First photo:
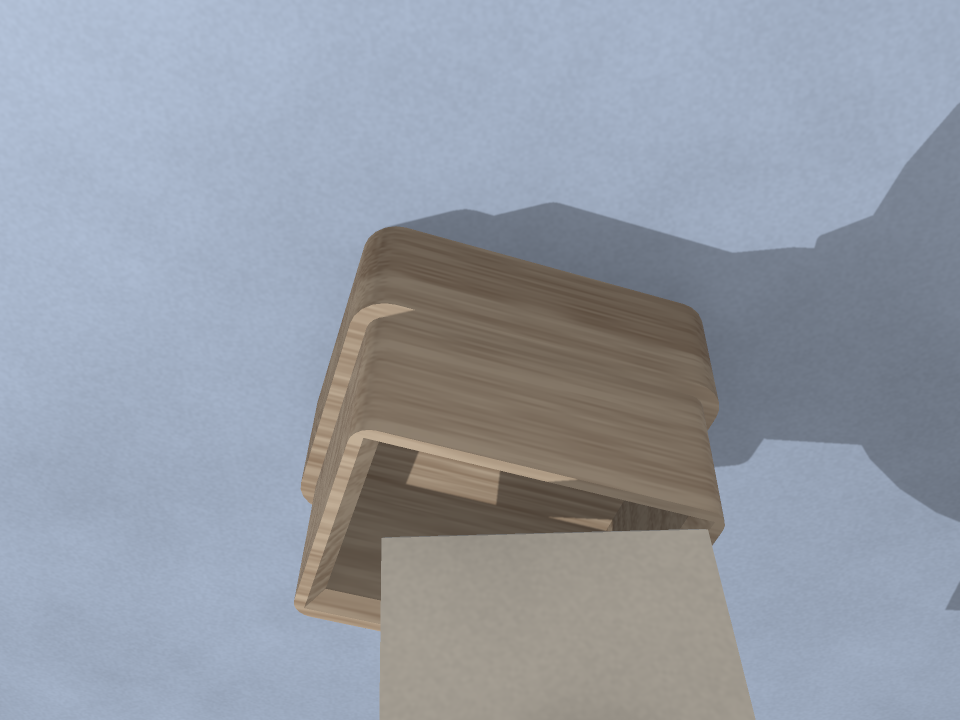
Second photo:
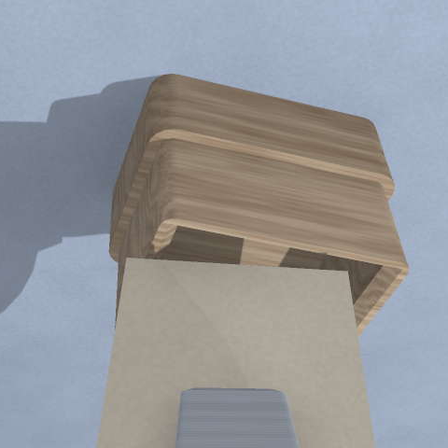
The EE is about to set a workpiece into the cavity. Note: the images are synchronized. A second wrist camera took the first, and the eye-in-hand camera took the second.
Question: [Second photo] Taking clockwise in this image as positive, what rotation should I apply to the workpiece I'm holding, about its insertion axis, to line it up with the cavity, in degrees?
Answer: +16°

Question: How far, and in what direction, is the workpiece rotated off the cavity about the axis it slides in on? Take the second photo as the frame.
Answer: 16 degrees counterclockwise

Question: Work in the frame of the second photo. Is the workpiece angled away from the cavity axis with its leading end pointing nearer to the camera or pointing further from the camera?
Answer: Further

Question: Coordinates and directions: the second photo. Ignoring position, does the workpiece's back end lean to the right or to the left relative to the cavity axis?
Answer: Left

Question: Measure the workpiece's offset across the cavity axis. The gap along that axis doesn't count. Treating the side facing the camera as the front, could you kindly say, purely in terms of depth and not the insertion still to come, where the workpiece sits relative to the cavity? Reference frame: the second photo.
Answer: In front of it

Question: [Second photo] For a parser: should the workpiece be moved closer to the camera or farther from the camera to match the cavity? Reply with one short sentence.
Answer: It should be moved farther from the camera.
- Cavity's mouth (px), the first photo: [499, 567]
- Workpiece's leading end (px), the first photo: [537, 598]
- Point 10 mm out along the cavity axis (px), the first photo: [498, 639]
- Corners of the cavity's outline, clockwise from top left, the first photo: [377, 454], [690, 529], [601, 660], [323, 602]
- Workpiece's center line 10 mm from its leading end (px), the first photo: [546, 677]
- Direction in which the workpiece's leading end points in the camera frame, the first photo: [-0.05, -0.70, 0.71]
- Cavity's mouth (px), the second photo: [255, 303]
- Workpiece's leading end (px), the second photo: [231, 315]
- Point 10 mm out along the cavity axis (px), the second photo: [261, 353]
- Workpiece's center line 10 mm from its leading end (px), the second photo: [230, 365]
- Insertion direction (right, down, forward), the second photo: [0.00, -0.66, 0.76]
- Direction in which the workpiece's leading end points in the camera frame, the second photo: [0.08, -0.60, 0.79]
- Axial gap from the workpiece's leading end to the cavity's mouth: 3.3 mm
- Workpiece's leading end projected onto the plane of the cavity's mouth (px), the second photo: [230, 299]
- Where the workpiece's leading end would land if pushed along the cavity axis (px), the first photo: [537, 575]
